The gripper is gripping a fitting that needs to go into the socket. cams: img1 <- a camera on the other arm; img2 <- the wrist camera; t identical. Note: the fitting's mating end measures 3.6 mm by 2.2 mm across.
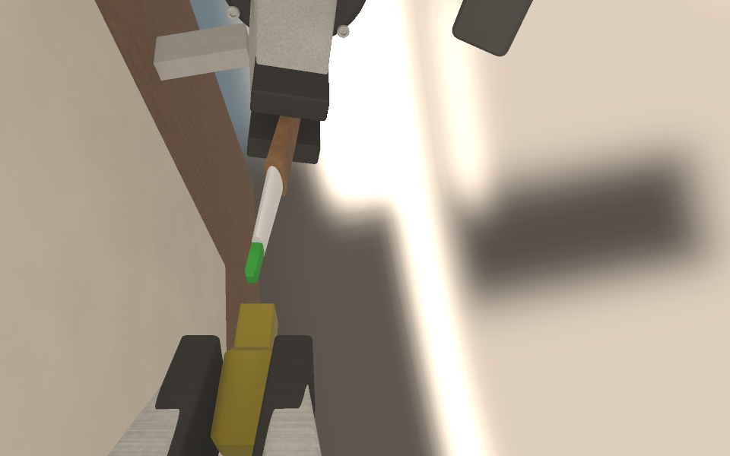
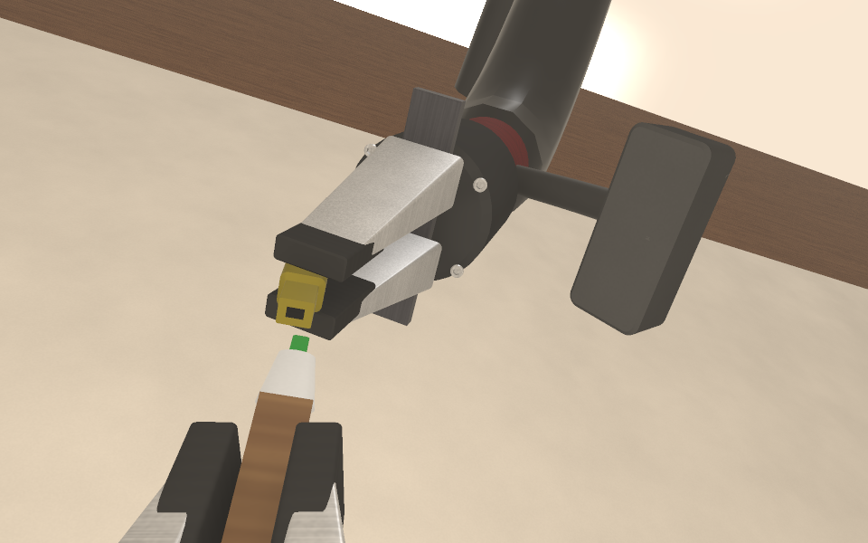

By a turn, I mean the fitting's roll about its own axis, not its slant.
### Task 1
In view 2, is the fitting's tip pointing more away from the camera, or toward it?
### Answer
away
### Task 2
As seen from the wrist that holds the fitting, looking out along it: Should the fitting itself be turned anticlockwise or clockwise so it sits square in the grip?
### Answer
anticlockwise
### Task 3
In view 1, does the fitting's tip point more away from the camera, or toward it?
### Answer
toward
